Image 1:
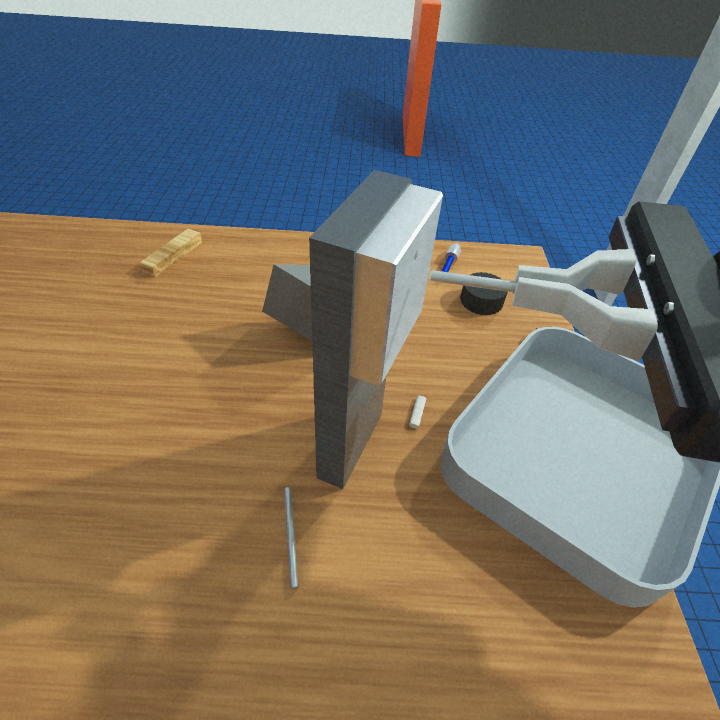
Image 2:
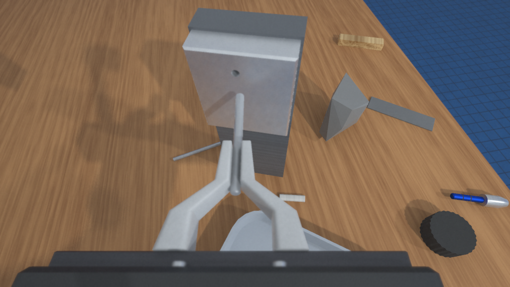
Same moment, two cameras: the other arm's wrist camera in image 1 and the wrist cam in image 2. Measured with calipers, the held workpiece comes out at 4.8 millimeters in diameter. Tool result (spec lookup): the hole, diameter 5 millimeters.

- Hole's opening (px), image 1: (415, 256)
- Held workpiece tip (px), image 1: (430, 275)
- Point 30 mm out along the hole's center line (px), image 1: (483, 275)
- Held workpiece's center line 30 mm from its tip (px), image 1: (498, 284)
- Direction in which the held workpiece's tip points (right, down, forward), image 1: [-0.98, -0.16, 0.14]
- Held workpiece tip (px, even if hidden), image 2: (240, 95)
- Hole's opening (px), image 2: (235, 73)
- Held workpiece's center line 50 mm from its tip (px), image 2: (236, 171)
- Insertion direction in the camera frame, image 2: [0.19, -0.84, 0.51]
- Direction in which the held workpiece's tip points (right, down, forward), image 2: [0.00, -0.83, 0.56]
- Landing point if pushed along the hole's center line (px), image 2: (242, 86)
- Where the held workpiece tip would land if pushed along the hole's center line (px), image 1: (415, 271)
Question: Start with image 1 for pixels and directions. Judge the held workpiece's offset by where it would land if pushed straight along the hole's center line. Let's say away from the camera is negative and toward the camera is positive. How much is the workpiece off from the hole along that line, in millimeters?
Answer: -8.5 mm
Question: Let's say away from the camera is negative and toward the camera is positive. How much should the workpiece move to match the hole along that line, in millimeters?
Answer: +8.5 mm
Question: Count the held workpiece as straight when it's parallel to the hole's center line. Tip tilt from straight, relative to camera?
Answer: 8° toward the camera.
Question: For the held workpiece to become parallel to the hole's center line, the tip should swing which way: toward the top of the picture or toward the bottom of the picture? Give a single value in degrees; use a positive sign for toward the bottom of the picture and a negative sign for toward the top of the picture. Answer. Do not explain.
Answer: -8
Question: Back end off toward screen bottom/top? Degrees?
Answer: Toward screen top, 8°
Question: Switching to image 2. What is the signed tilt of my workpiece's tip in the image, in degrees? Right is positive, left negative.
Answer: -10°
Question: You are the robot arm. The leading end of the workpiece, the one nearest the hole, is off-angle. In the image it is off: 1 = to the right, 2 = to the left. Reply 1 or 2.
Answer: 2
